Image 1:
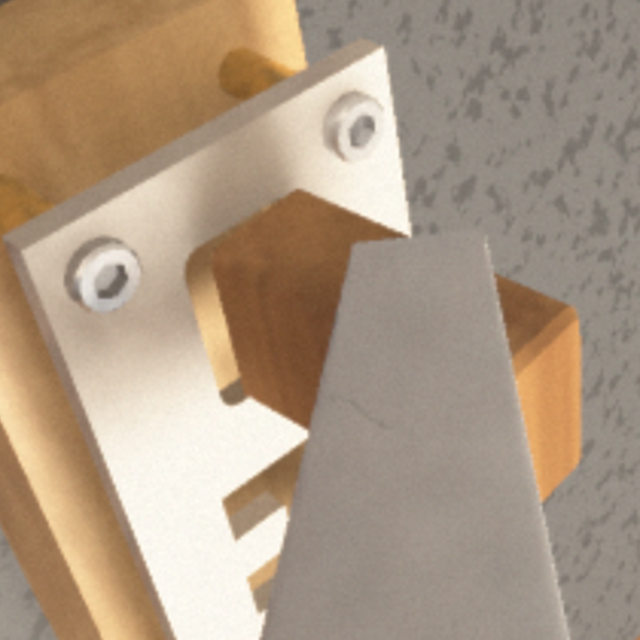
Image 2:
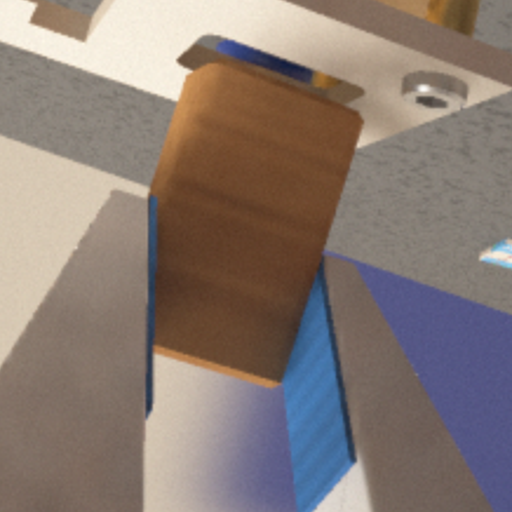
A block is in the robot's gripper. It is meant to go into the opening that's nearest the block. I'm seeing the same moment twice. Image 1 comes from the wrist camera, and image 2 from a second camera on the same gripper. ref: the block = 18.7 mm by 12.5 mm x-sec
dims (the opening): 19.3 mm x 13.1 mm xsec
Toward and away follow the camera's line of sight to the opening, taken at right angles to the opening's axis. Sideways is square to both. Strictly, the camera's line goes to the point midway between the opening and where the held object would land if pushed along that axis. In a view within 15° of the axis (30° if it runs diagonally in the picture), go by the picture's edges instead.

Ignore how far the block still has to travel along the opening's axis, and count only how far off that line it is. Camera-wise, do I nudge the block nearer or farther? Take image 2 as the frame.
nearer
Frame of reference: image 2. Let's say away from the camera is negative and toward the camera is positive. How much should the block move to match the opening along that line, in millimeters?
+1.3 mm
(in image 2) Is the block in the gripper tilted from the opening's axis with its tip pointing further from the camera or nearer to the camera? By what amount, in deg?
Nearer, 6°
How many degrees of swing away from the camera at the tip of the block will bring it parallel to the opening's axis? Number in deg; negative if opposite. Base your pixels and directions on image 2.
6
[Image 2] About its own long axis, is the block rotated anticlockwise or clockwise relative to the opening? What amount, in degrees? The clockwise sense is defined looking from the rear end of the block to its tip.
0°
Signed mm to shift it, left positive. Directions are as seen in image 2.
1.1 mm
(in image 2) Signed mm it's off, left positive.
-1.1 mm
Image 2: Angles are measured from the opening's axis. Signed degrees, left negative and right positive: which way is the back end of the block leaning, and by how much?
-4°
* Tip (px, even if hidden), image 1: (268, 292)
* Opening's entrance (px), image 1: (258, 305)
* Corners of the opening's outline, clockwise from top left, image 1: (178, 258), (292, 189), (326, 345), (225, 414)
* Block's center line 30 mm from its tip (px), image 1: (526, 422)
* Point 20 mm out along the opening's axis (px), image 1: (399, 398)
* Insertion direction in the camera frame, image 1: [-0.66, -0.43, 0.61]
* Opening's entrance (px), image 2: (268, 76)
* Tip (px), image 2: (275, 91)
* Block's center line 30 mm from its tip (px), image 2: (194, 346)
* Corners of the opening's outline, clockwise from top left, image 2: (171, 63), (207, 30), (372, 90), (320, 116)
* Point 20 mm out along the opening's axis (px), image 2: (225, 249)
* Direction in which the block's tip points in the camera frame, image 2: [0.30, -0.95, 0.03]
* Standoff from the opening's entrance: 1.0 mm
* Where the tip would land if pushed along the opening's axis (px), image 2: (277, 83)
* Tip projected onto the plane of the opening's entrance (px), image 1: (262, 288)
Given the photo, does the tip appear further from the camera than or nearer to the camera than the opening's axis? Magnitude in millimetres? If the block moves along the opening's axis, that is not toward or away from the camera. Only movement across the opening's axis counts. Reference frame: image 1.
Nearer, 0.7 mm
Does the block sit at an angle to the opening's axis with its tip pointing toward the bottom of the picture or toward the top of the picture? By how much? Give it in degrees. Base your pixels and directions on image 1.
Down, 5°
